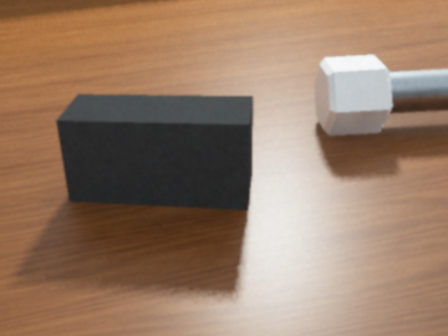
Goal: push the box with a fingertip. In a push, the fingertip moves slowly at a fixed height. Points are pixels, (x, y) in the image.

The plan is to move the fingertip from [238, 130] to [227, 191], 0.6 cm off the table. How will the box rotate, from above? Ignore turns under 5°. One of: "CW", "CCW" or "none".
CW
